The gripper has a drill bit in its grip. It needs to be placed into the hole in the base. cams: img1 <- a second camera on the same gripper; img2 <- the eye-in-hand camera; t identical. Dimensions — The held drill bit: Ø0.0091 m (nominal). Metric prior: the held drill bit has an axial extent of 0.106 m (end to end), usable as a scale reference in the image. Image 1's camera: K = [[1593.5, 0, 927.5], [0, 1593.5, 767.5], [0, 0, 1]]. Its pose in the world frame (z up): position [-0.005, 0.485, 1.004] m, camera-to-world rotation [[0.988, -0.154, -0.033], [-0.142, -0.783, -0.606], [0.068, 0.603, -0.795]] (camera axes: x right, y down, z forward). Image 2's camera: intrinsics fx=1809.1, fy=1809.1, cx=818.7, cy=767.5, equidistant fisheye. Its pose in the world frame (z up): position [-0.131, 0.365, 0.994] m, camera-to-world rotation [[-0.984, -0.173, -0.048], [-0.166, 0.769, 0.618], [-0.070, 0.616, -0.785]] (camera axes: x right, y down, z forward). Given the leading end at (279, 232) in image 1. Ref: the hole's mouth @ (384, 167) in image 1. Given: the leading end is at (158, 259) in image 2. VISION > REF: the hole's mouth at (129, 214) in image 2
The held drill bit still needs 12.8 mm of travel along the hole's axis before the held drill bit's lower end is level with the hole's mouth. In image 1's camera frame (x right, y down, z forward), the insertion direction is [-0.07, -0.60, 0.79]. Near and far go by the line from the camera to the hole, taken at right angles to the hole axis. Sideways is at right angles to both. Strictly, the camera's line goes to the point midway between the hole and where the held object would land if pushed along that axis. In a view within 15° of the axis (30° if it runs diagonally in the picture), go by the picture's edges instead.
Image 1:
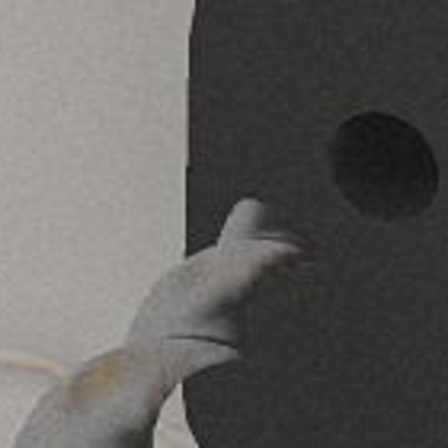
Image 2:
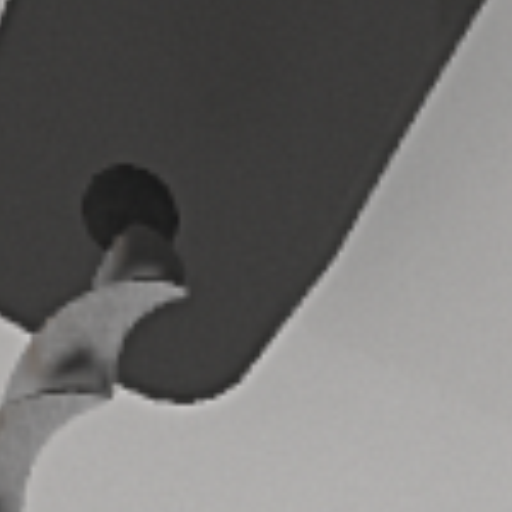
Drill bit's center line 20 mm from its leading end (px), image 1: (209, 311)
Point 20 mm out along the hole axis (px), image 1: (342, 230)
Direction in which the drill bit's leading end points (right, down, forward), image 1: [0.00, -0.62, 0.79]
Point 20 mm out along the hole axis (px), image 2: (50, 290)
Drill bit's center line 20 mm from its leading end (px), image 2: (89, 346)
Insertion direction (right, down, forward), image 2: [0.07, -0.62, 0.78]
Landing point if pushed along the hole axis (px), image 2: (204, 212)
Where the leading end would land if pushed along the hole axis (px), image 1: (309, 192)
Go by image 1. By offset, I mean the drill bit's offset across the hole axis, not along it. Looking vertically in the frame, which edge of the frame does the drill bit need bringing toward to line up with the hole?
The top edge
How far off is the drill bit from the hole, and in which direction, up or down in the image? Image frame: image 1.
2 mm down
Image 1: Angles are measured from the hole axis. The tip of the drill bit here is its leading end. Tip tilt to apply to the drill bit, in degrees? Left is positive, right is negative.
+4°
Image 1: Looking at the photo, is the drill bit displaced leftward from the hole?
Yes
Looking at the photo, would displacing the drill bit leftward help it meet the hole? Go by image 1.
No
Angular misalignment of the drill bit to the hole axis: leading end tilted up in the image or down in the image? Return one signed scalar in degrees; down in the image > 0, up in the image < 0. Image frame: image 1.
-1
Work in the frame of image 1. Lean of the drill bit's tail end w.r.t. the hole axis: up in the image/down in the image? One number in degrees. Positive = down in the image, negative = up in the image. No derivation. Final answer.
1
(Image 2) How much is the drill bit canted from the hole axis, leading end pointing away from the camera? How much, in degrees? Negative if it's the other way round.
3
